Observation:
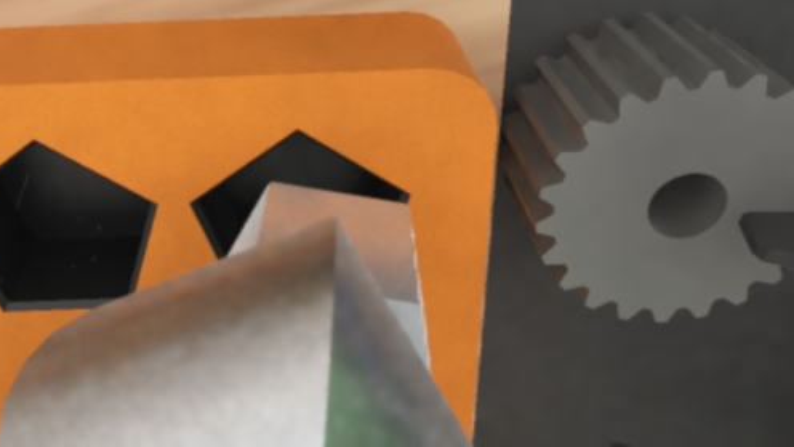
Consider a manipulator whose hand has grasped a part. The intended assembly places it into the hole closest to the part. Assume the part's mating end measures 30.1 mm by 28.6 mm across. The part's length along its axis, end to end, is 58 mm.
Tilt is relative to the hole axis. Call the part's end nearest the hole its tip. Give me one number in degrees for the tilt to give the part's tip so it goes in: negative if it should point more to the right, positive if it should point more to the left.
+6°

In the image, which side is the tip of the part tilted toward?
Right

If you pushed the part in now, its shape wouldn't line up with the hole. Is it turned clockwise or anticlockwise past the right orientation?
It's turned anticlockwise past it.

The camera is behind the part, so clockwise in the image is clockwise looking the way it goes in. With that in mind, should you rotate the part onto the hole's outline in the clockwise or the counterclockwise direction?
Rotate it in the clockwise direction.

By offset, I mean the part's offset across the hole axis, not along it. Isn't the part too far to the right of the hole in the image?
Yes

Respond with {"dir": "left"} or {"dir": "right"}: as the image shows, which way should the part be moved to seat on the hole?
{"dir": "left"}

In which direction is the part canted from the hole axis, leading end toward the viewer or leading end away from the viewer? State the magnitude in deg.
away, 1 degree

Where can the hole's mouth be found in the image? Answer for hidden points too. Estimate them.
[301, 228]

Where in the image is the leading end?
[324, 265]

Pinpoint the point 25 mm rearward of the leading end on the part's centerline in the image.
[314, 415]

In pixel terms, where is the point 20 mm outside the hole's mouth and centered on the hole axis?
[306, 327]

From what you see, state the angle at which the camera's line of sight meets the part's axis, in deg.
39 degrees

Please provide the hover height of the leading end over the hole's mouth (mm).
8.6 mm

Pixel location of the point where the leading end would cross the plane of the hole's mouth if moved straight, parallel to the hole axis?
[320, 226]

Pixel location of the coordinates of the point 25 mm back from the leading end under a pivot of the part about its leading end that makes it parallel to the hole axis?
[338, 418]
